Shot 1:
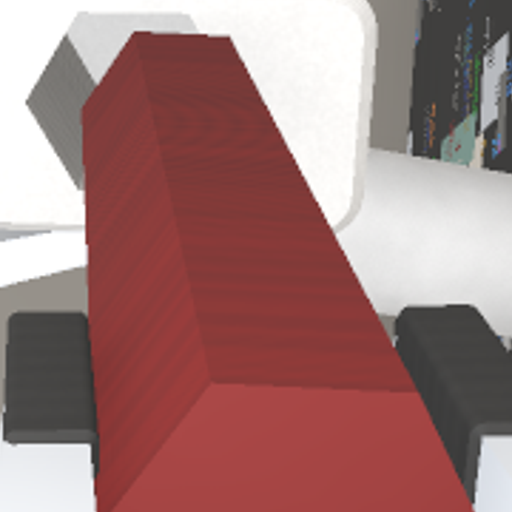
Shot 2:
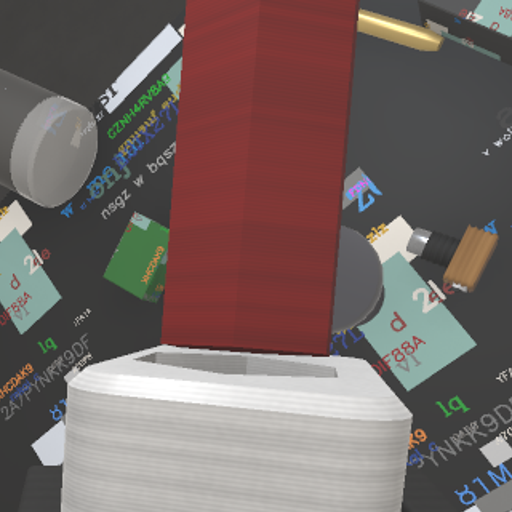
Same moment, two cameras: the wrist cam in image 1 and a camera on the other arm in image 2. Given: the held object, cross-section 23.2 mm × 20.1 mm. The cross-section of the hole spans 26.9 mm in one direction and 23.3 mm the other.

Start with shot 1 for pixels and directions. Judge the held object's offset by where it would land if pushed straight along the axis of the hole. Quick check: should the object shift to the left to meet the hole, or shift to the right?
It should shift to the left.
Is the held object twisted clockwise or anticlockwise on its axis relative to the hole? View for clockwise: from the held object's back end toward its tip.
clockwise
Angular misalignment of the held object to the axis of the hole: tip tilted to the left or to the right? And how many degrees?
6° left
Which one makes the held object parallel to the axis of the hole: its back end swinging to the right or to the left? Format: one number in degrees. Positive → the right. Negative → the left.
-6
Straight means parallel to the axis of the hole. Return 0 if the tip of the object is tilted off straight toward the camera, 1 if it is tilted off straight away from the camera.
1
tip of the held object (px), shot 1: [174, 113]
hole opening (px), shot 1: [132, 104]
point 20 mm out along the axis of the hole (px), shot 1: [122, 157]
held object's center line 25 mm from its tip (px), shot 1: [193, 180]
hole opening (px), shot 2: [237, 363]
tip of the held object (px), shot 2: [247, 350]
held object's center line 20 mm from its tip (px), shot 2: [259, 194]
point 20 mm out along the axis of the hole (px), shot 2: [252, 196]
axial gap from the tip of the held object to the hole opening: 1.3 mm
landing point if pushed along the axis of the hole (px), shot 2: [246, 360]
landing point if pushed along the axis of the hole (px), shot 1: [175, 110]
